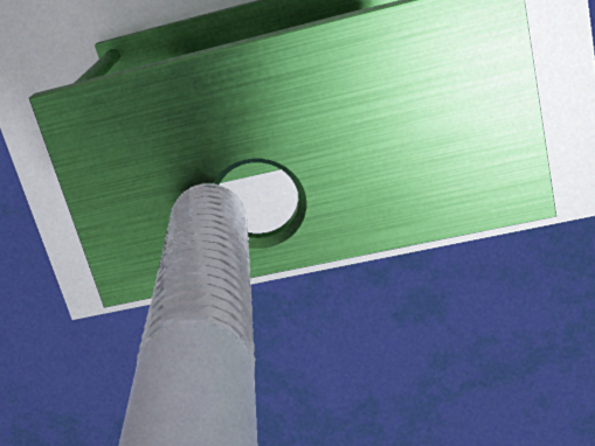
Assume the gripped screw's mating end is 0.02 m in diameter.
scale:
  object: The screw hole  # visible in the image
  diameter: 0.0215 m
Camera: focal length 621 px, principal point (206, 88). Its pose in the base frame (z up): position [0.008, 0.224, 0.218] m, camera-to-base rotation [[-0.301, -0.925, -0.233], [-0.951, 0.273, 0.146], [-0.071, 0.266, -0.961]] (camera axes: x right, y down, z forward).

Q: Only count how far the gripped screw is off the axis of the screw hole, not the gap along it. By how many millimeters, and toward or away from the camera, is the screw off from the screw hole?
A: 3 mm away from the camera.

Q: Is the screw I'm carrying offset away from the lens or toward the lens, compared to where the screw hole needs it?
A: It's offset away from the lens.
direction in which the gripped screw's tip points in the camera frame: [0.04, -0.24, 0.97]

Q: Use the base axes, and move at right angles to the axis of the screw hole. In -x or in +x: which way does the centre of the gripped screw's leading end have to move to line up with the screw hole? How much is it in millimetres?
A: -x, 1 mm
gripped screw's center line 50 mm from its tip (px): (198, 341)
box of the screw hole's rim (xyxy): [215, 165, 298, 241]
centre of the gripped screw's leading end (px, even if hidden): (208, 217)
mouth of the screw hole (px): (256, 204)
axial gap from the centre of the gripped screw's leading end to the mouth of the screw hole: 3 mm

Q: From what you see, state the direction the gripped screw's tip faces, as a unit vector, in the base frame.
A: [-0.02, 0.04, -1.00]
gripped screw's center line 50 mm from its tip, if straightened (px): (190, 348)

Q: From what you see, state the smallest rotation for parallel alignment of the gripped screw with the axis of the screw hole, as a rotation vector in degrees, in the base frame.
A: [-2, -1, 0]

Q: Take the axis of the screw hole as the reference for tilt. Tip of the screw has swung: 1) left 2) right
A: 1
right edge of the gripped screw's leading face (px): (244, 220)
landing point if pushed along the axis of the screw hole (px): (209, 212)

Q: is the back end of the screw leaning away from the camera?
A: no
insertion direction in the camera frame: [0.07, -0.27, 0.96]
